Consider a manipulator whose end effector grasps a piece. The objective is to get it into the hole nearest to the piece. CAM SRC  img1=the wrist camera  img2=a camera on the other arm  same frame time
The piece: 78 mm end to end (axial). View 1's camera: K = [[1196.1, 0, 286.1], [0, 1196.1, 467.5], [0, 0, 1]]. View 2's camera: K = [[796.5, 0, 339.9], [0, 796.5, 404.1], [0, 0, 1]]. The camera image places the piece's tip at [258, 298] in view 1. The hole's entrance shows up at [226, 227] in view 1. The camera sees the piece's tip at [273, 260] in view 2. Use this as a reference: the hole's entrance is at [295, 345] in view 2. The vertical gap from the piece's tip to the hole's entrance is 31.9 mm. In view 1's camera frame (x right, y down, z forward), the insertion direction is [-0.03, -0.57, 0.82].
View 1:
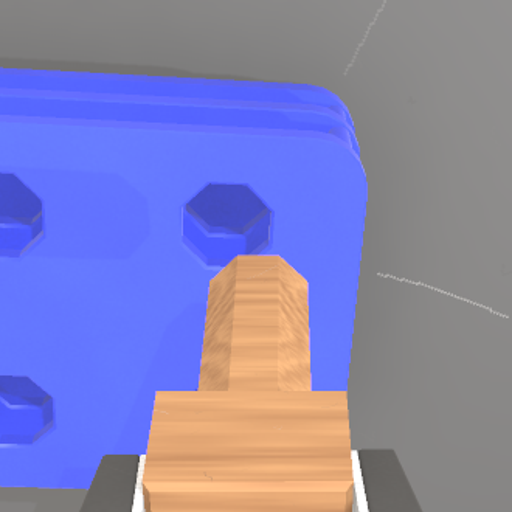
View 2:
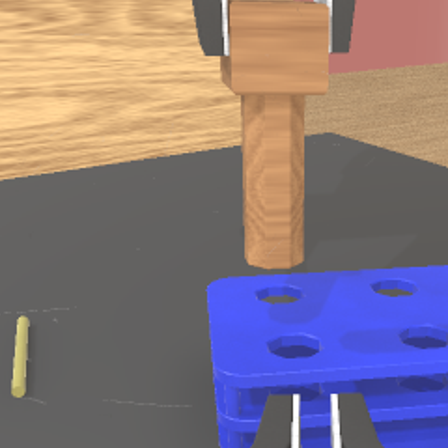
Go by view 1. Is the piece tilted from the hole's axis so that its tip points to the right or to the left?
Right
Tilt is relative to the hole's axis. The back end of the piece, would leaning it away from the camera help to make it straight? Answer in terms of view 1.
No
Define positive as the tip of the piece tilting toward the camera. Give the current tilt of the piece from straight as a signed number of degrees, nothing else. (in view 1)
2
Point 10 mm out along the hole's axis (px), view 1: [225, 247]
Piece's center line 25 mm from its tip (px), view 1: [256, 366]
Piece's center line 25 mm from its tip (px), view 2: [273, 185]
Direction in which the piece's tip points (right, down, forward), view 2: [-0.03, 0.88, 0.47]
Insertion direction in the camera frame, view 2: [-0.01, 0.86, 0.51]
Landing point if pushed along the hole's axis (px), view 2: [276, 345]
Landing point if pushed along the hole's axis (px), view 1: [257, 231]
